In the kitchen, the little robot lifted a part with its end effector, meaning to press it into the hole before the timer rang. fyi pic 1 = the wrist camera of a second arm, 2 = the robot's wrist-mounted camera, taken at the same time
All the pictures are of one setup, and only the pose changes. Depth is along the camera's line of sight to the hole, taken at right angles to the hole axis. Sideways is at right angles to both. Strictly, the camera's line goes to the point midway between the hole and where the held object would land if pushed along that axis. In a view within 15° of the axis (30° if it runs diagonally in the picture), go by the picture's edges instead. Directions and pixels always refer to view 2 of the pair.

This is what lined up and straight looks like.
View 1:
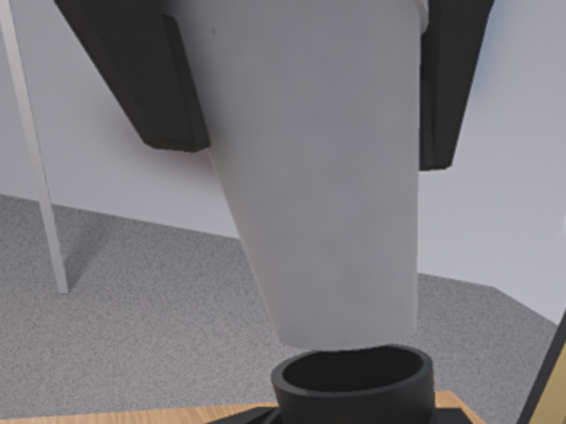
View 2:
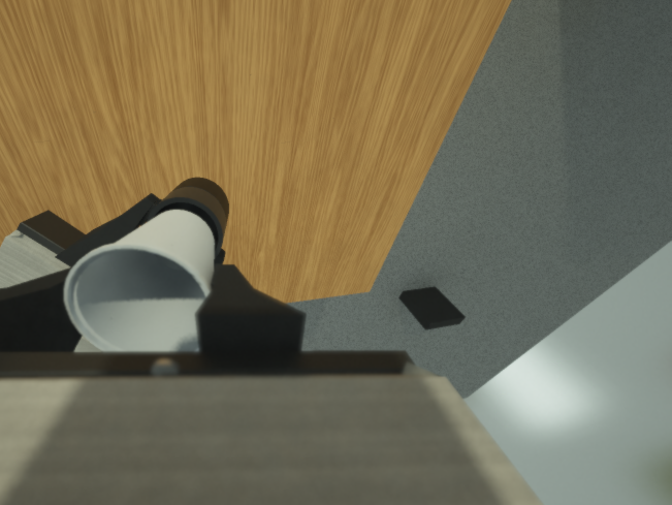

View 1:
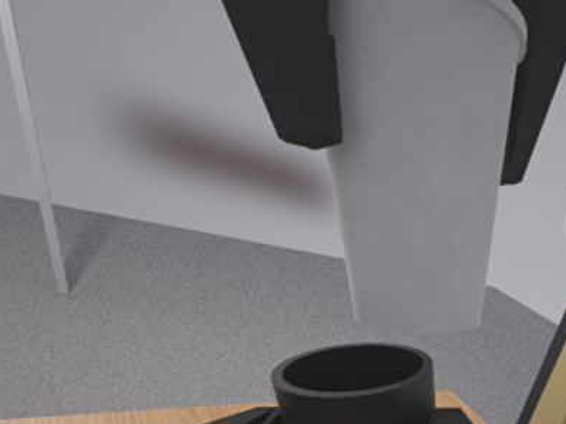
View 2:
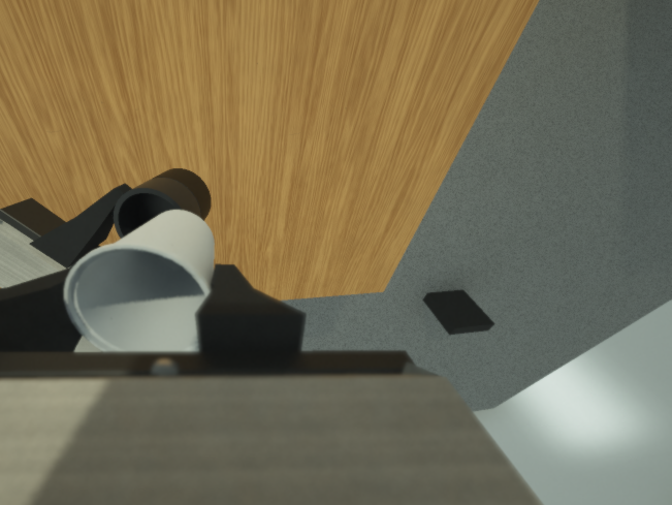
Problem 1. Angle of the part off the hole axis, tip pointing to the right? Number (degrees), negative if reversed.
-5.2
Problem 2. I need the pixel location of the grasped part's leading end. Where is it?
(181, 242)
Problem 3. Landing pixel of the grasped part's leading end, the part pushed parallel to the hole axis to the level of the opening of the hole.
(186, 235)

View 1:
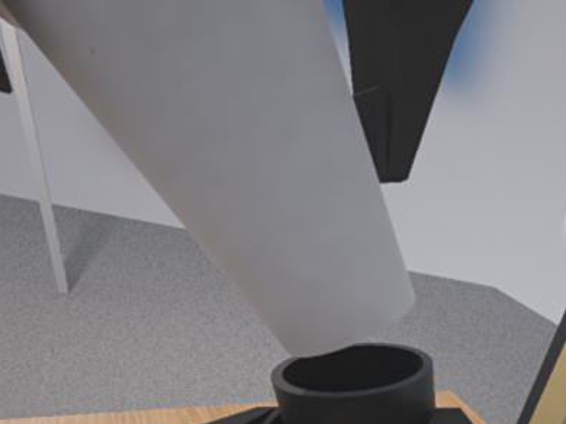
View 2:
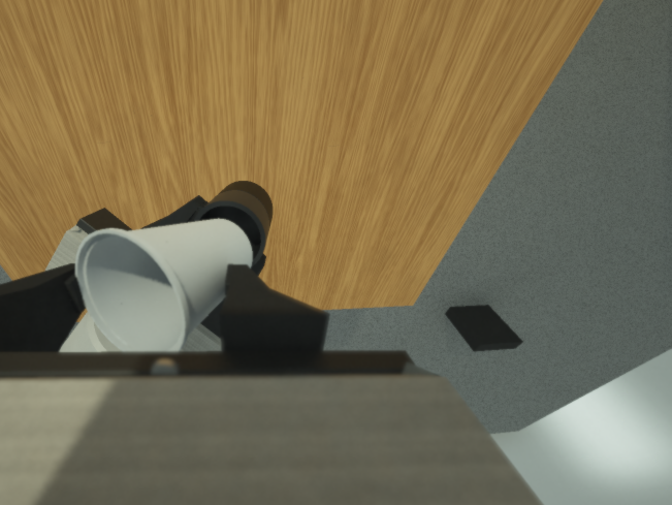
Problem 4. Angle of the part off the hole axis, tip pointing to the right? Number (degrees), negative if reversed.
18.6
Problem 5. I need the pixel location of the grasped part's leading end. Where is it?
(222, 252)
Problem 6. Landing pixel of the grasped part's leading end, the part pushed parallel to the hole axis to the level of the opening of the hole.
(227, 243)

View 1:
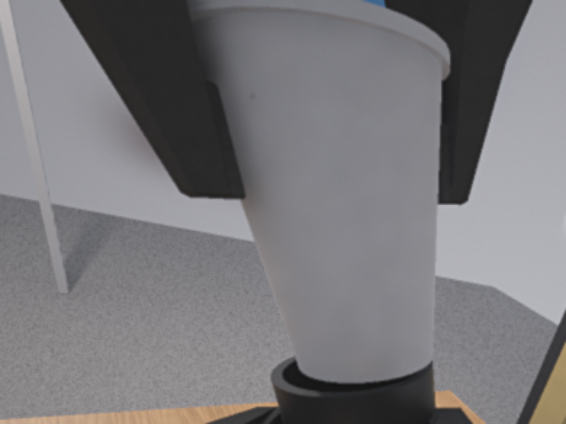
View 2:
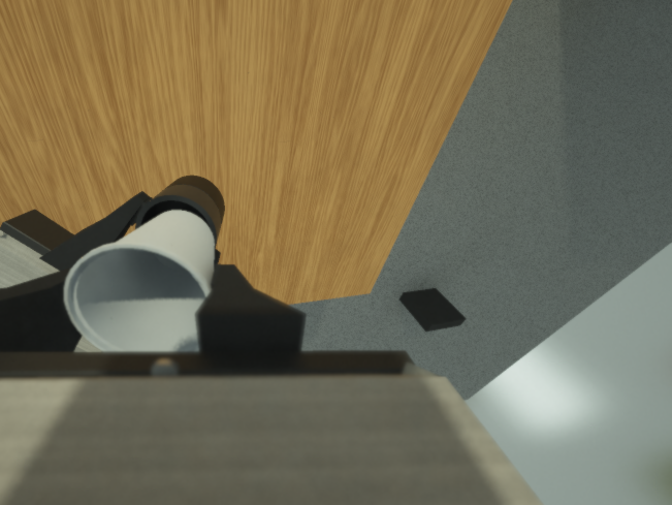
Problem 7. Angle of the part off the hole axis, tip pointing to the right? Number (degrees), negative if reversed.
0.0
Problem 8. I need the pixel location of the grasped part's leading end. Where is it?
(181, 242)
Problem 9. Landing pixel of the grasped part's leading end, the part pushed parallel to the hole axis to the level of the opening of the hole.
(182, 241)
